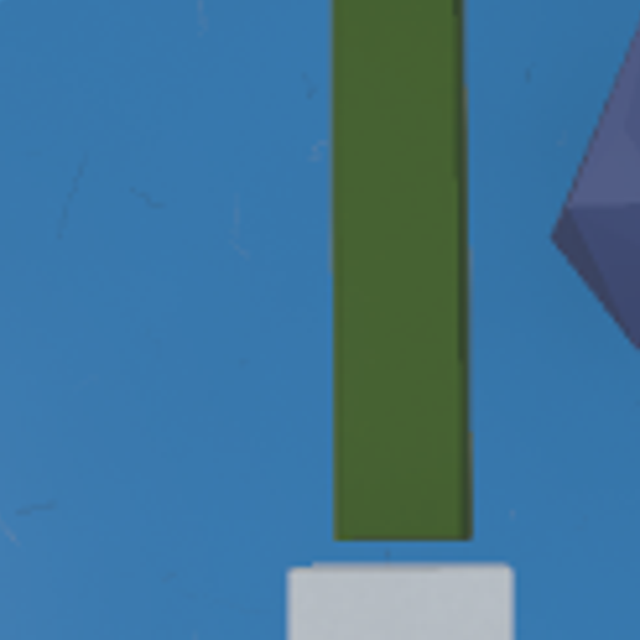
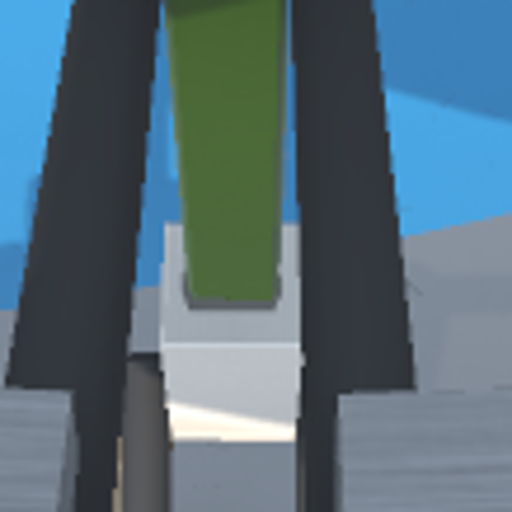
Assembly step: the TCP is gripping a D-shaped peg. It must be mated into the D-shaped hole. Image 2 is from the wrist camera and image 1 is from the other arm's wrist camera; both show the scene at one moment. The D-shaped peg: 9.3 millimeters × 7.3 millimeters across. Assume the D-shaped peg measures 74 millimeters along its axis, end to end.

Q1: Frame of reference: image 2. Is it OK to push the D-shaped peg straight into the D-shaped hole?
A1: Yes. It's lined up and straight, so guide it straight in.
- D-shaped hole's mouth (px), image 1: (402, 566)
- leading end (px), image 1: (403, 540)
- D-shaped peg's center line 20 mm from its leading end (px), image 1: (400, 243)
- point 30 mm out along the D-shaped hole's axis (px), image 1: (399, 124)
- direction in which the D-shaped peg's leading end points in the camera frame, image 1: [0.01, 1.00, 0.03]
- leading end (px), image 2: (233, 275)
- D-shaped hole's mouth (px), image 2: (232, 283)
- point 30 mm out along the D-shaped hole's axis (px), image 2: (229, 141)
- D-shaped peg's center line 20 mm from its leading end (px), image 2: (231, 185)
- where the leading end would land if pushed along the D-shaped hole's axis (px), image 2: (233, 282)
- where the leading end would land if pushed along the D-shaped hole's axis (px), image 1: (403, 566)
